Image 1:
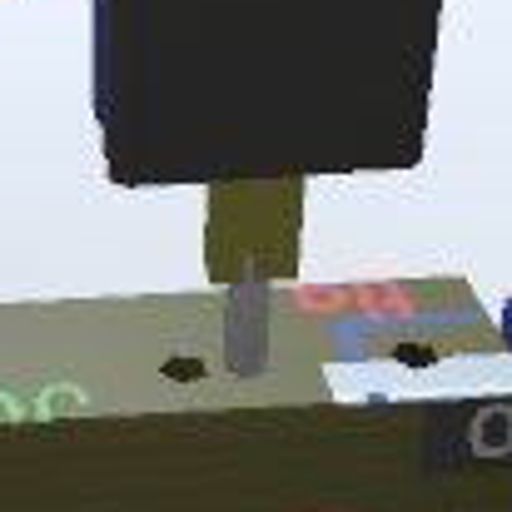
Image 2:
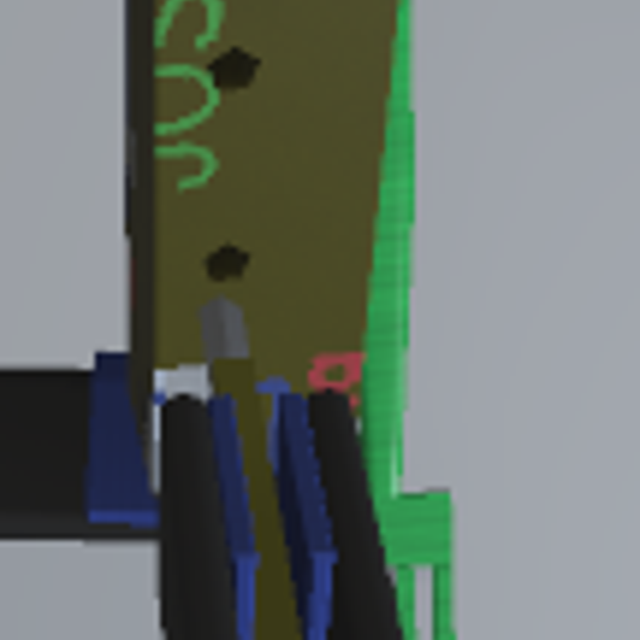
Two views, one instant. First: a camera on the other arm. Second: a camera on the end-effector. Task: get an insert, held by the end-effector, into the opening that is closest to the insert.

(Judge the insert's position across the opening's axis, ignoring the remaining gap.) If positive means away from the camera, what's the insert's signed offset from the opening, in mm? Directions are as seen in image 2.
+4.9 mm
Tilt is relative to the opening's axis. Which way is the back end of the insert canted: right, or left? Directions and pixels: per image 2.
It's canted left.
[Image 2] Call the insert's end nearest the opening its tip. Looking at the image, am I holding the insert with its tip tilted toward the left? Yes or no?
No
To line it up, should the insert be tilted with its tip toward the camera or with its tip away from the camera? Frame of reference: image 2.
Tilt it 2° with its tip toward the camera.
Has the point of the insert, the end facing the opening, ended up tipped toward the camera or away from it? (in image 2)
Away from it
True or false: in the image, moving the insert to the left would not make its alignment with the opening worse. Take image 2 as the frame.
False
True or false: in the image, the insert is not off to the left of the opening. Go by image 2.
False
